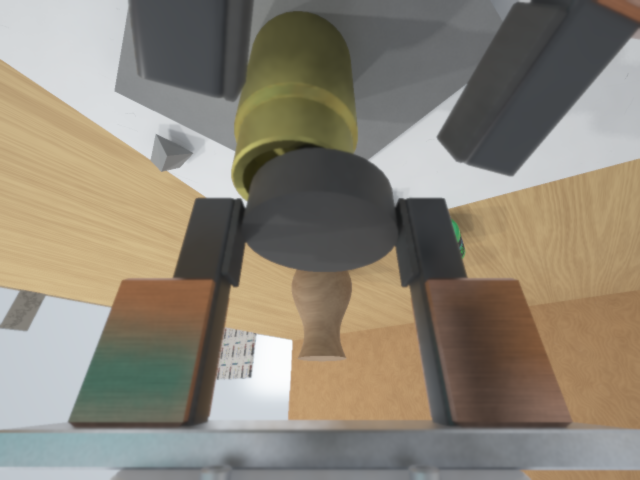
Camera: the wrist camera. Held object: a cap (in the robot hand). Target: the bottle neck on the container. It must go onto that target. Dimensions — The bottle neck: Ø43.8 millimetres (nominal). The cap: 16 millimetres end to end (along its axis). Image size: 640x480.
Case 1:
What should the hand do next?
Swing the cap's rear end 2.3° right, pivoting on its leading end. Move the cap 9.8 mm left and 2.8 mm towards the camera. Then slide it straight on.
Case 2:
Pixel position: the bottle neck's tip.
(294, 186)
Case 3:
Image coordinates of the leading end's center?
(321, 202)
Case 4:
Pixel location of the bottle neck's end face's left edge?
(234, 184)
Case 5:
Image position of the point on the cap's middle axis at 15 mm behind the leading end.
(319, 238)
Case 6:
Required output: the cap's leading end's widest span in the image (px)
142 px
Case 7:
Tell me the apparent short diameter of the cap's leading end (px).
90 px
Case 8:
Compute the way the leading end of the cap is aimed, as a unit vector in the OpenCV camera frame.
[0.04, -0.85, 0.53]
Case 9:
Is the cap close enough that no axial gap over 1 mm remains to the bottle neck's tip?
no
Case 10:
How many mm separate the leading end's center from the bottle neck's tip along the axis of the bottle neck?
4.4 mm
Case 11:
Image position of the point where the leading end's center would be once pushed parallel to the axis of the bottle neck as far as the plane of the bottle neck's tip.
(321, 192)
